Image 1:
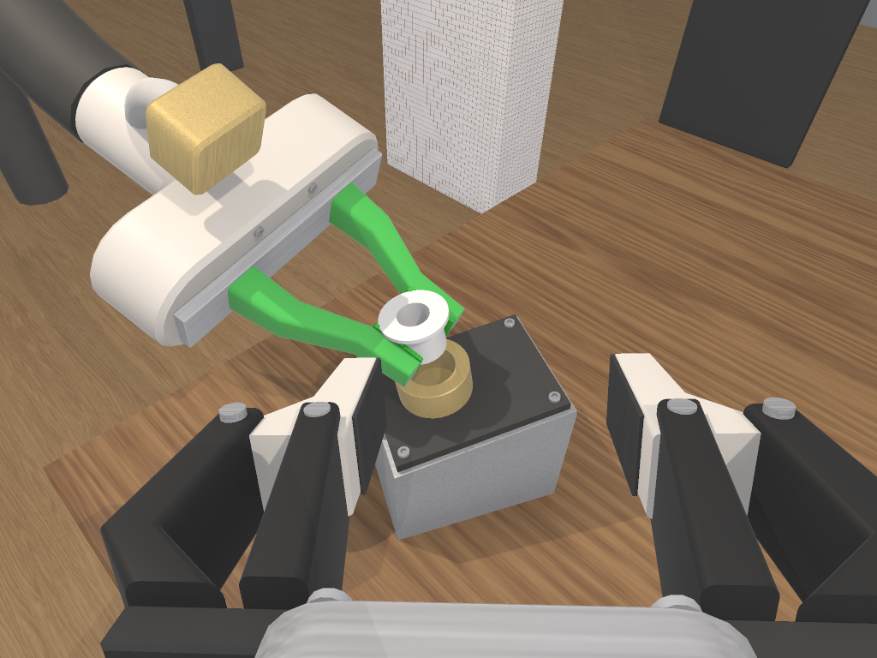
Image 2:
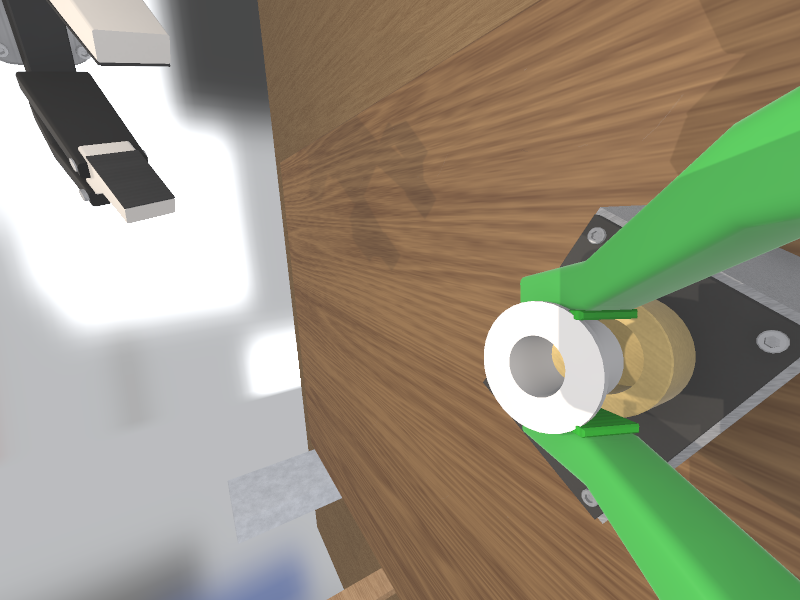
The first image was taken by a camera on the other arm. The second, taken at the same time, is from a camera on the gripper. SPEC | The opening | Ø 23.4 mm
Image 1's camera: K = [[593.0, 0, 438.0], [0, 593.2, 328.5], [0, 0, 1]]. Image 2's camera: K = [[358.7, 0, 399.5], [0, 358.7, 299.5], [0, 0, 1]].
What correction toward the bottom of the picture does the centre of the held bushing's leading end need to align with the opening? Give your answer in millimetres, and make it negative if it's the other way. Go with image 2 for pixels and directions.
1

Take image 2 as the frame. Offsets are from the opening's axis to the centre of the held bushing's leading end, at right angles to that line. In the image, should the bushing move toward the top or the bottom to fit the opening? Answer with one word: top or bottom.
bottom

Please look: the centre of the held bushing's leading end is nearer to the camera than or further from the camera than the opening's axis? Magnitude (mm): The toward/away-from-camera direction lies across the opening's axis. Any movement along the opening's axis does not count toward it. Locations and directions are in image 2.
nearer, 2 mm

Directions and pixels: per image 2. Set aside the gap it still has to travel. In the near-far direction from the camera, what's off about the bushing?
It's too near the camera.

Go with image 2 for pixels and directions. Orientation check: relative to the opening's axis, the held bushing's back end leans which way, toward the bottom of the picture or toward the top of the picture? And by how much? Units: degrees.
down, 1°
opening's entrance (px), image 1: (430, 366)
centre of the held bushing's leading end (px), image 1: (421, 345)
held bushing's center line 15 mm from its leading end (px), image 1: (415, 322)
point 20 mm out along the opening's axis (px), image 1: (424, 337)
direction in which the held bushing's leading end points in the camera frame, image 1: [0.17, 0.69, 0.70]
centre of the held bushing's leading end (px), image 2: (577, 356)
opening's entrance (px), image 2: (599, 354)
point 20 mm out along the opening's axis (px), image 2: (562, 362)
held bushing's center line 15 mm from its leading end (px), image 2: (546, 363)
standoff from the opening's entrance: 15 mm
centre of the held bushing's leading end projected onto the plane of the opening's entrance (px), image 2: (604, 350)
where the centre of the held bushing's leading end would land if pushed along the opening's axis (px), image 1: (426, 366)
